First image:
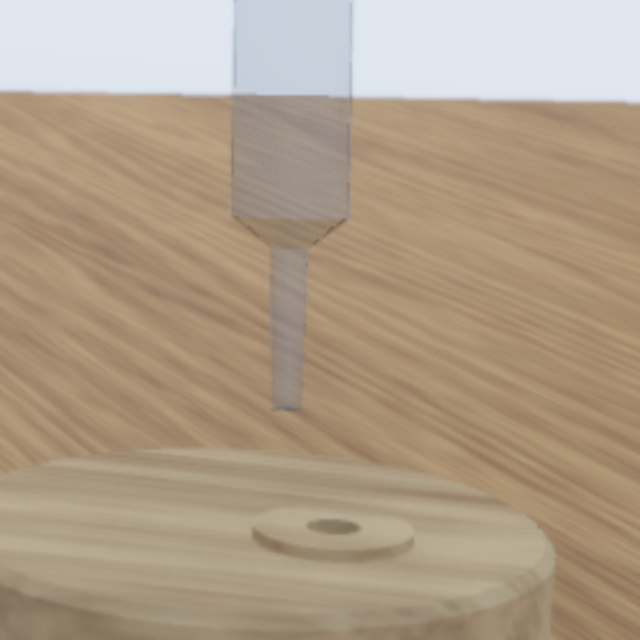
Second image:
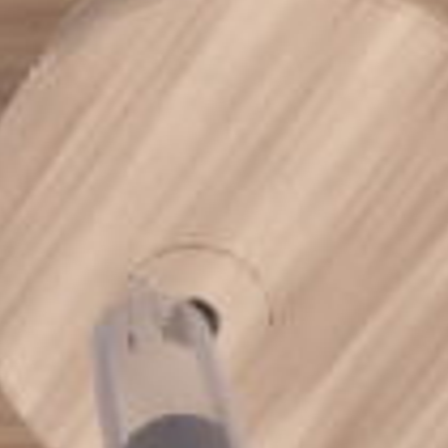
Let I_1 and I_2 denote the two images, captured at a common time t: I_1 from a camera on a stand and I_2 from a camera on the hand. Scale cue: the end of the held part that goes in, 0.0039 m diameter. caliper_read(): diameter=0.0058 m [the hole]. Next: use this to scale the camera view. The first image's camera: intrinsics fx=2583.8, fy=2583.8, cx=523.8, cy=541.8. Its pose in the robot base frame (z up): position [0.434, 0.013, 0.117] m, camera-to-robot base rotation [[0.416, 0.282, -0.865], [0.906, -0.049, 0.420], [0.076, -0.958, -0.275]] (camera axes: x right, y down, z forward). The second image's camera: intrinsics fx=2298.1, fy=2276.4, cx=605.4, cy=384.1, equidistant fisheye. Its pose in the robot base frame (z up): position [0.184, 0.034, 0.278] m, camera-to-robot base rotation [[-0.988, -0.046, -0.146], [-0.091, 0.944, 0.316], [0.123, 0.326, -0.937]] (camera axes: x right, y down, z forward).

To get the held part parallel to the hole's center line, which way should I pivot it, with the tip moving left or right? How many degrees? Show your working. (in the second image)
Tip at [136, 289]
30 mm back along its center line: [160, 392]
If it were straight, that would be at [112, 386]
The difference has a component of 48.3 px right
At about 11.34 px/mm, that's 48.3 / 11.34 = 4.3 mm
Its tail end leans asin(4.3 / 30) = 8° that way, so its tip points left
Final answer: 8° right
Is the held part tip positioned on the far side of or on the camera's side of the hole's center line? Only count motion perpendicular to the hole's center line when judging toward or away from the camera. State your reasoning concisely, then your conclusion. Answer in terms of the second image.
The second image: tip at [136, 289], hole at [193, 323]
The first image: tip at [286, 409], hole at [333, 526]
Let g be the gap along the axis, d the offset away from the second image's camera, and s the offset to the right in the second image
s ≈ -6.5 mm
In the second image it looks -2.6 mm out along the axis: 0.3 g + 0.95 d + 0.04 s = -2.6
In the first image it looks 11.4 mm out along the axis: 0.96 g + 0.06 d + 0.27 s = 11.4
Solving: g = 14.1 mm, d = -6.9 mm
Final answer: Camera's side
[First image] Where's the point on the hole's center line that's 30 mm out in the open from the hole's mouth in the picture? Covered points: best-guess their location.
[350, 241]
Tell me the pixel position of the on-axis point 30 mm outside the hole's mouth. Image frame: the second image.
[178, 418]
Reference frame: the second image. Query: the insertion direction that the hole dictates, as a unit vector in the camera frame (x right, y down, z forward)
[-0.12, -0.33, 0.94]
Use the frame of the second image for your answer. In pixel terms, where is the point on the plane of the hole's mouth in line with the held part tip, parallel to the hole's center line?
[146, 251]
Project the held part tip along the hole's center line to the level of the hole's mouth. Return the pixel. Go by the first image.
[279, 544]
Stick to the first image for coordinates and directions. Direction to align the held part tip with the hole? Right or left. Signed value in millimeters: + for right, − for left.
5.5
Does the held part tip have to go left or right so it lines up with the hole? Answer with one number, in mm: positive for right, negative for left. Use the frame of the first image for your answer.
5.5
